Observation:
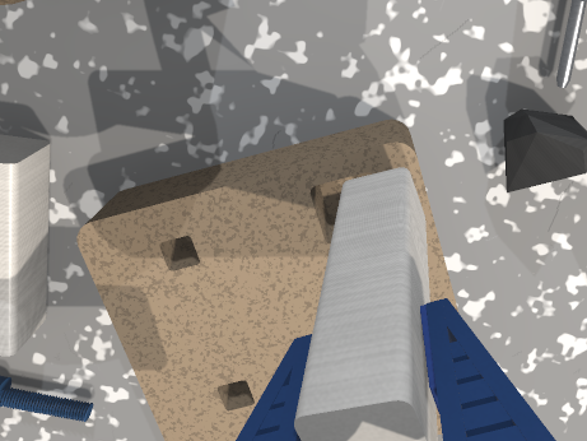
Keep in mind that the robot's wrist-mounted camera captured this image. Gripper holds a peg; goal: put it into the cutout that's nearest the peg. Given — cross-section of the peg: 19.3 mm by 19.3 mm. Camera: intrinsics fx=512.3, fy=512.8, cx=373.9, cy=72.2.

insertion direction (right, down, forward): [-0.03, -0.22, 0.98]
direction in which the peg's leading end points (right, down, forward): [0.06, -0.36, 0.93]
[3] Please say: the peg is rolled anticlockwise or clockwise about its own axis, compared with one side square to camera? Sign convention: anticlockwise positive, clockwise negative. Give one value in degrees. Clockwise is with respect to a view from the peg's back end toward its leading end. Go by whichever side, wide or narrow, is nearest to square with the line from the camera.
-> 20.7
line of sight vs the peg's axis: 35.5 degrees
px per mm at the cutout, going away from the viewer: 3.1
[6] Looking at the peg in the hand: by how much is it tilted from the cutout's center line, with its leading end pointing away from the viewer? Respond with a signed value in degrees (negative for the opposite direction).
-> -8.5
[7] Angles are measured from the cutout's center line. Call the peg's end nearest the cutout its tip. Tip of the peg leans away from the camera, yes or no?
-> No
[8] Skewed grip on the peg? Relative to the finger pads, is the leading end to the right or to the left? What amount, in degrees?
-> 5.0 degrees right
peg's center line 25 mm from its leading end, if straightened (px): (389, 253)
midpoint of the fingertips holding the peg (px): (374, 330)
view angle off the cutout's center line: 27.5 degrees
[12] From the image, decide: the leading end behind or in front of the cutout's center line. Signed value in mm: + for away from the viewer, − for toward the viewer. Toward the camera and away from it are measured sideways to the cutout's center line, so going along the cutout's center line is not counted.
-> -6
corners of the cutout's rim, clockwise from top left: (308, 187), (373, 170), (390, 230), (327, 246)
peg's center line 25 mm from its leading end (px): (379, 267)
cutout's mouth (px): (349, 209)
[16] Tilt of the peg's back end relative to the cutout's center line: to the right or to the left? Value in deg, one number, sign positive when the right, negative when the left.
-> -5.0
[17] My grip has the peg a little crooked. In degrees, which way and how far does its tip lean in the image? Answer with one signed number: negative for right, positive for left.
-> -5.0°
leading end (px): (384, 202)
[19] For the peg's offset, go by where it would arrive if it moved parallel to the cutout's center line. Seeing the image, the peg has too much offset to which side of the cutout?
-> The right
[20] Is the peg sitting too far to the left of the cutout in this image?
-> No
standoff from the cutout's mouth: 9 mm
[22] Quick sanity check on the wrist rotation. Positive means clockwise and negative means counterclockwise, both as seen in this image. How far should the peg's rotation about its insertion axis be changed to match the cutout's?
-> 2.6°
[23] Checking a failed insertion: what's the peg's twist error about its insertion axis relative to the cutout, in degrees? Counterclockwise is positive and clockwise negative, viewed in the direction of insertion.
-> 2.6°
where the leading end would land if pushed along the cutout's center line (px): (382, 189)
